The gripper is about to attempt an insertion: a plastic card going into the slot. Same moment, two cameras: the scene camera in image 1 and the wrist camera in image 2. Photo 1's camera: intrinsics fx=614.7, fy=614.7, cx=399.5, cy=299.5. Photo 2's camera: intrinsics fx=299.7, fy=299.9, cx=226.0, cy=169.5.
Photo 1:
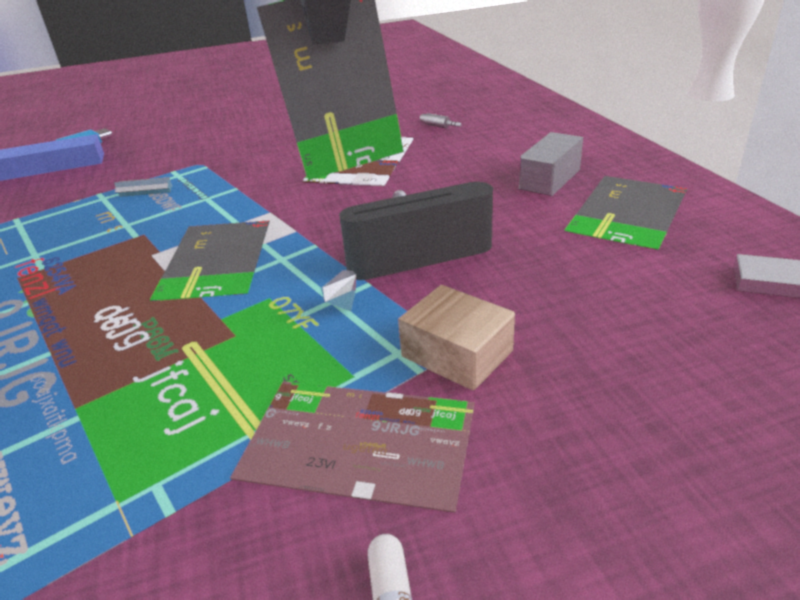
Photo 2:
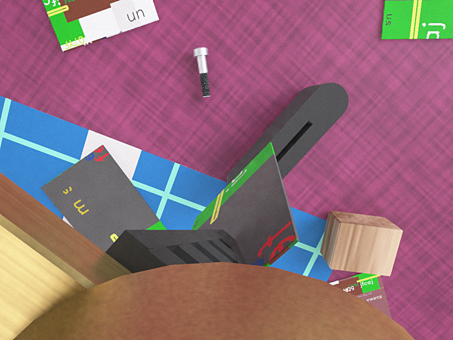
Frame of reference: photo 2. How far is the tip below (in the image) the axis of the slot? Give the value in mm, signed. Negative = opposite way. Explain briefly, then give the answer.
Tip at [232, 182], slot at [275, 161]
Gap along the axis ≈ 20.1 mm
Pushed straight in, it lands at [231, 172]
Its miss has a component of 11.4 px down in the image
Scale that way ≈ 1.77 px/mm
Offset = 11.4 / 1.77 = 6.4 mm
Answer: 6.4
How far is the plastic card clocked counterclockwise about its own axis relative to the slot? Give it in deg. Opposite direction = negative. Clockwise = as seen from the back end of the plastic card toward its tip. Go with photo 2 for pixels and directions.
-1
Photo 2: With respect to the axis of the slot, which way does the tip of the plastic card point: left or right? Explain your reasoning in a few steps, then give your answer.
Tip at [232, 182]
30 mm back along its center line: [227, 208]
If it were straight, that would be at [233, 202]
The difference has a component of 6.1 px left
At about 2.54 px/mm, that's 6.1 / 2.54 = 2.4 mm
Its back end leans asin(2.4 / 30) = 5° that way, so its tip points right
Answer: right
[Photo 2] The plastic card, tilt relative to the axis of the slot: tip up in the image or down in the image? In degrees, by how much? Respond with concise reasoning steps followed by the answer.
Tip at [232, 182]
30 mm back along its center line: [227, 208]
If it were straight, that would be at [233, 202]
The difference has a component of 6.3 px down in the image
At about 2.42 px/mm, that's 6.3 / 2.42 = 2.6 mm
Its back end leans asin(2.6 / 30) = 5° that way, so its tip points up in the image
Answer: up, 5 deg
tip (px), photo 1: [356, 166]
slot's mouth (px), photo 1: [403, 203]
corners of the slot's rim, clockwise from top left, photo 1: [353, 212], [450, 192], [452, 194], [354, 214]
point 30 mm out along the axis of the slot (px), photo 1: [399, 150]
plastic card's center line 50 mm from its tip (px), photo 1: [333, 72]
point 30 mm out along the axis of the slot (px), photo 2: [285, 174]
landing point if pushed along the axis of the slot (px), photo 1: [360, 200]
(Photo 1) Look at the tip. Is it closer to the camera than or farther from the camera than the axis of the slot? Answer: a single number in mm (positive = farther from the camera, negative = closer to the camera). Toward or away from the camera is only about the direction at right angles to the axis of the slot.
8.6
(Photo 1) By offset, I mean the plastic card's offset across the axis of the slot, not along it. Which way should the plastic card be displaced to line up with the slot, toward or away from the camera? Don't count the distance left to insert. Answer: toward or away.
toward
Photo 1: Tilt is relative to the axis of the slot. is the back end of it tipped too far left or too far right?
left
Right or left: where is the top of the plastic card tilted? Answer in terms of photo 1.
left
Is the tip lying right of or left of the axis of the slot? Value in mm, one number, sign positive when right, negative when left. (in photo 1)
-23.5
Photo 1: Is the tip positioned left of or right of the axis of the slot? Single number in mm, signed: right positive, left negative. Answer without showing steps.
-23.5
